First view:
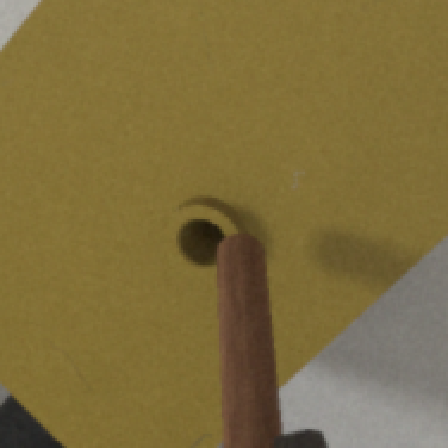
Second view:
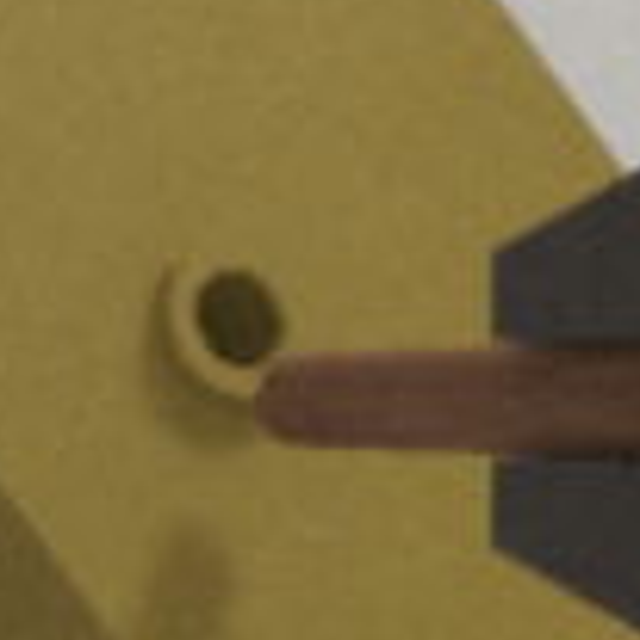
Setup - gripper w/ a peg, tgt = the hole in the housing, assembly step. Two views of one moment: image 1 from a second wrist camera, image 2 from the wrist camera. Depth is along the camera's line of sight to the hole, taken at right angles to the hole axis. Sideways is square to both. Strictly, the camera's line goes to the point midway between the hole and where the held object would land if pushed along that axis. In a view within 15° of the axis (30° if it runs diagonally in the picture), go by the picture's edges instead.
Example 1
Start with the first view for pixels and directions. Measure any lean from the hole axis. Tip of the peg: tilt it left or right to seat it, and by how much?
Right by 19°
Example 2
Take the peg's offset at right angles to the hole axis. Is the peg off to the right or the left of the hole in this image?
The right
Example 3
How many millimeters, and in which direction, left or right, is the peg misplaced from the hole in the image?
3.6 mm, right
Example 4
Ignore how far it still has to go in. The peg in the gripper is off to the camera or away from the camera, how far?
To the camera, 4.0 mm.
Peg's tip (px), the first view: (240, 252)
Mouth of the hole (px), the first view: (202, 243)
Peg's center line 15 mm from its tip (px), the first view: (247, 355)
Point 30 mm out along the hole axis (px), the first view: (87, 417)
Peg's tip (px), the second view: (298, 400)
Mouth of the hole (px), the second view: (241, 319)
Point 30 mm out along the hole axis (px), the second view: (603, 117)
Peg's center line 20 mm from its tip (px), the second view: (471, 400)
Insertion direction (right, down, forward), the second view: [-0.42, 0.27, 0.87]
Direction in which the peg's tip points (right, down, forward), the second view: [-0.25, 0.00, 0.97]
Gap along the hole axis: 3.7 mm
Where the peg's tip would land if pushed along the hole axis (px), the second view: (259, 419)
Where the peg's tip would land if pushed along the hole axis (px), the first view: (250, 235)
